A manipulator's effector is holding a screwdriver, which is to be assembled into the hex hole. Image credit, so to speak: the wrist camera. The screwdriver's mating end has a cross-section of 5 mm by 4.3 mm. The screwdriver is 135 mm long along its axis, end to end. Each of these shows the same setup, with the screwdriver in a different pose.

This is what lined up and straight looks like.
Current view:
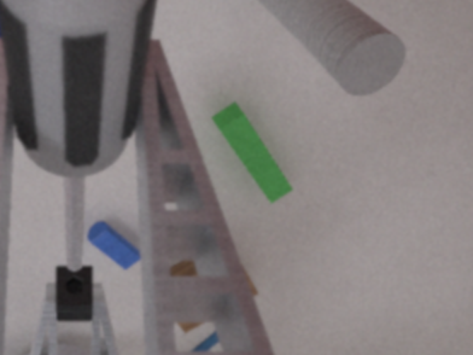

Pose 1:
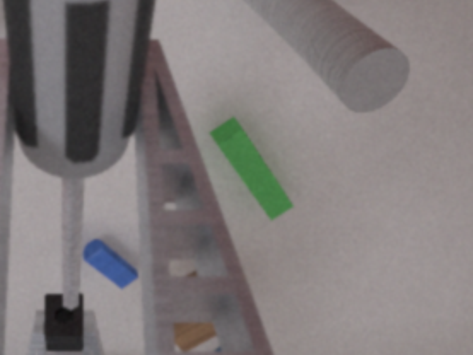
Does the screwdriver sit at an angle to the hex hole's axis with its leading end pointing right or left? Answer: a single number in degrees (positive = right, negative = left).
-0.6
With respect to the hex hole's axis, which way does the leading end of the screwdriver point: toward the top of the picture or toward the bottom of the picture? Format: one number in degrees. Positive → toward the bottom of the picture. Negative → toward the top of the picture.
6.2
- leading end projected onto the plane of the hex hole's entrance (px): (70, 317)

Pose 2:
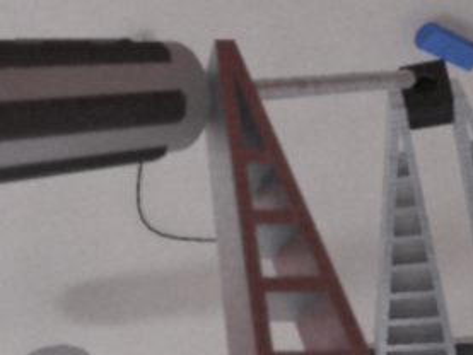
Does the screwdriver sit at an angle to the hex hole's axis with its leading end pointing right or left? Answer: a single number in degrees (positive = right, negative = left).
29.0
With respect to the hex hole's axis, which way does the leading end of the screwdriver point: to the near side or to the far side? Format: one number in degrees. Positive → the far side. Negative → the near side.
17.8
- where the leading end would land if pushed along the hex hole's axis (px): (409, 91)

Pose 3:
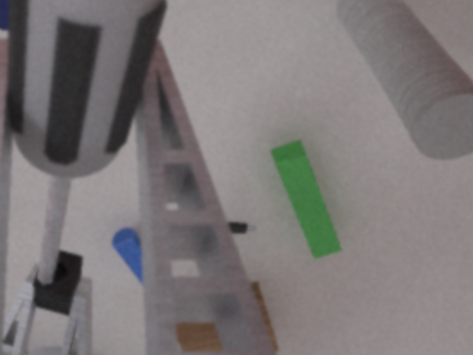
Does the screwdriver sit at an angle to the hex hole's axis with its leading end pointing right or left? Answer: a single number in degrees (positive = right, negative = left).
-3.9
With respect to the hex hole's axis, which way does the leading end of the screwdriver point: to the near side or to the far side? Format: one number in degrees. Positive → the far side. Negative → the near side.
-1.7
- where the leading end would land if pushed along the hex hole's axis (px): (45, 278)

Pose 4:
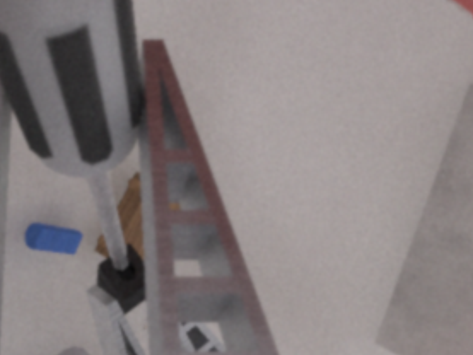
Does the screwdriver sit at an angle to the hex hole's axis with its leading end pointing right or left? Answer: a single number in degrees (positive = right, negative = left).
7.9
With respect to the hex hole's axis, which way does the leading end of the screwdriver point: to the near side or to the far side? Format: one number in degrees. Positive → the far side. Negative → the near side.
2.0
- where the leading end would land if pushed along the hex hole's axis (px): (120, 263)

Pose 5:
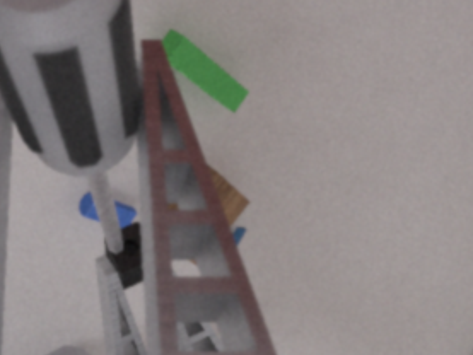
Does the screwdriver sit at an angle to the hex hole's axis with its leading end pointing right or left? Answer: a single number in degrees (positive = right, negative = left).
3.8
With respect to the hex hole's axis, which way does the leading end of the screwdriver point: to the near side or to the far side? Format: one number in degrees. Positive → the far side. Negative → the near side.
1.8
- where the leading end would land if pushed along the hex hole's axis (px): (116, 252)

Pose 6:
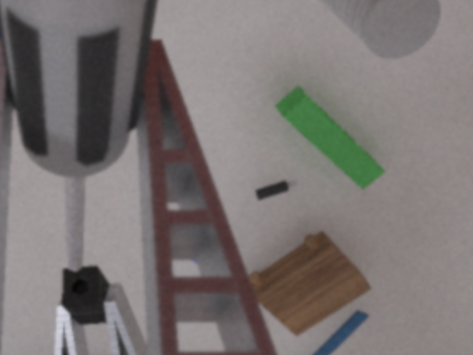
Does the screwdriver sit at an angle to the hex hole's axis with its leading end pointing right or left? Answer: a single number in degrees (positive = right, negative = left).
-14.5
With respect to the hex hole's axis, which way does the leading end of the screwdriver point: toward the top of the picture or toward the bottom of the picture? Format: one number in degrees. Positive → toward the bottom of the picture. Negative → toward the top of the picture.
-1.6
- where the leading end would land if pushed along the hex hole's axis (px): (90, 285)

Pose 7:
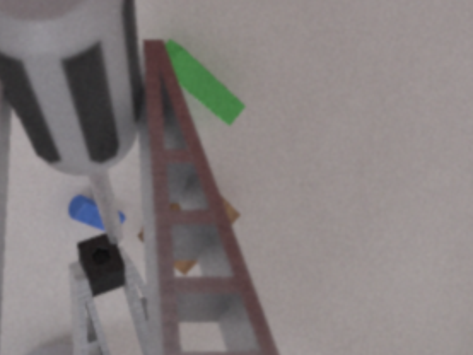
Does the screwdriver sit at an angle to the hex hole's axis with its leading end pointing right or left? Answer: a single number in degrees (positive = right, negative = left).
4.8
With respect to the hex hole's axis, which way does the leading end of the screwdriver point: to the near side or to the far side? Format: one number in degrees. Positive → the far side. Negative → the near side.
3.3
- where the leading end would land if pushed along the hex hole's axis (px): (115, 248)
